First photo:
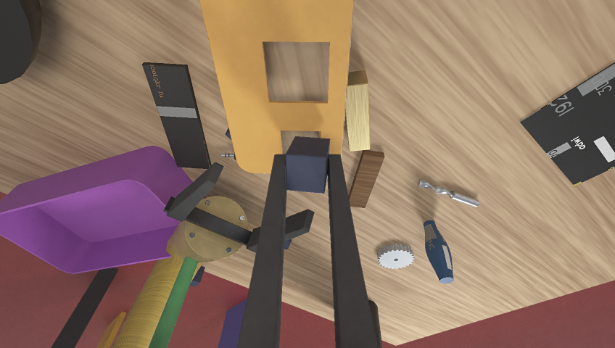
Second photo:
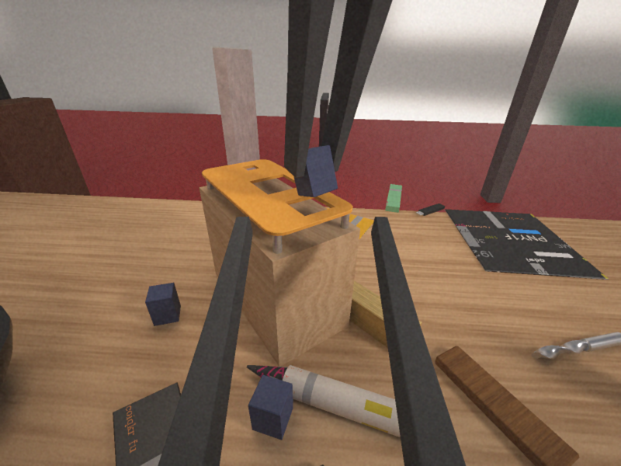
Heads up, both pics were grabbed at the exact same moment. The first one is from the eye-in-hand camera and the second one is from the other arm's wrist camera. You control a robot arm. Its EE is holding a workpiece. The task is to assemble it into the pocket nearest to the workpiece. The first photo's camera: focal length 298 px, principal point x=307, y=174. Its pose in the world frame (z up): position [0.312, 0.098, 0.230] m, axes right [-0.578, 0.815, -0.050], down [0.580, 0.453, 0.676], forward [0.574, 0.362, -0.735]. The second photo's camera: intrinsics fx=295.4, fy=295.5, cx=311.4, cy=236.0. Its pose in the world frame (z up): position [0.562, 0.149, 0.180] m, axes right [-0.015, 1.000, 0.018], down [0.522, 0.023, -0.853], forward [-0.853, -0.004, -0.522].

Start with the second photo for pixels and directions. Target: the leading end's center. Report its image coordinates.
x=317, y=192

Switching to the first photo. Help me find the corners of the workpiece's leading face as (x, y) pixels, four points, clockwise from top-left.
x=296, y=136, x=329, y=139, x=327, y=169, x=295, y=167

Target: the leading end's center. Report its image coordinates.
x=311, y=153

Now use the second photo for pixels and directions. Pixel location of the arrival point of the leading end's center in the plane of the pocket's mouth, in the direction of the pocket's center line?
x=317, y=201

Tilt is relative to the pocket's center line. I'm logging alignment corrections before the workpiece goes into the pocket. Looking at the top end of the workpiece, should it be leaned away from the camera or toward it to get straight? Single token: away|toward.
toward

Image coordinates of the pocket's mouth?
x=309, y=204

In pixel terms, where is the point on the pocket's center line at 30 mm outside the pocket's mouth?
x=310, y=155

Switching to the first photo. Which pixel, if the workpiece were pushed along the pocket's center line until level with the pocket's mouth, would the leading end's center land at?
x=312, y=146

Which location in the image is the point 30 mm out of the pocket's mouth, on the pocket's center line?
x=295, y=187

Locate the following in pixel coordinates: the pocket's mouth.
x=300, y=147

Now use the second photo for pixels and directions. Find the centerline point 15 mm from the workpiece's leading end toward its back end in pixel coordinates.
x=312, y=168

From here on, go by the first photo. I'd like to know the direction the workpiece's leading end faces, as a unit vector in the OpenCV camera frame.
[0.13, -0.42, 0.90]

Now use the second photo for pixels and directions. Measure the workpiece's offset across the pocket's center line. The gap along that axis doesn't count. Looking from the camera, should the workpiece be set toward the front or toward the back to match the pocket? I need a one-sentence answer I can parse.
It should be set toward the front.

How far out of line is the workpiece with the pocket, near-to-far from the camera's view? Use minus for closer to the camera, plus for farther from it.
+4.6 mm

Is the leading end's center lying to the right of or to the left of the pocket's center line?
Right

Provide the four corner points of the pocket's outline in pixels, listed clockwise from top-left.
x=286, y=202, x=313, y=195, x=333, y=206, x=305, y=215

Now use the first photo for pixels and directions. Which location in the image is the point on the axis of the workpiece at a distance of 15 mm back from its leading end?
x=308, y=164

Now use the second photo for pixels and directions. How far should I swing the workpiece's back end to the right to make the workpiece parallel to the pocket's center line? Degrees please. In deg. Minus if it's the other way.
14

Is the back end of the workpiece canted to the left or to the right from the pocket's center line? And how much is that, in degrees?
14° left

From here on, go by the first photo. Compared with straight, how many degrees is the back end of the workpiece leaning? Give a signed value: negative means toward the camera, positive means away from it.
-17°
